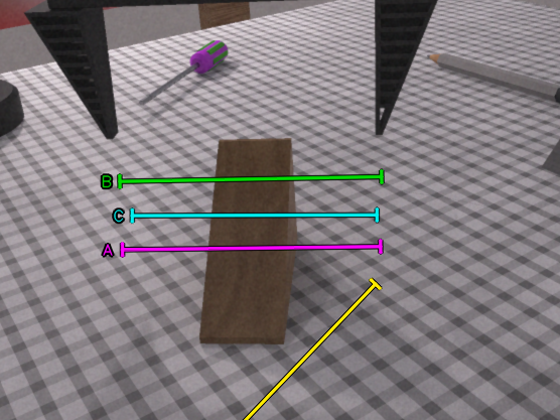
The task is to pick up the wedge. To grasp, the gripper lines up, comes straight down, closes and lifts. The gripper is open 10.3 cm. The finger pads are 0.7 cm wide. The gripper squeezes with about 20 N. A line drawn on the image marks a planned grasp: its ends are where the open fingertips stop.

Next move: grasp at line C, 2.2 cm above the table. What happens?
It's held firmly, and lifts cleanly.
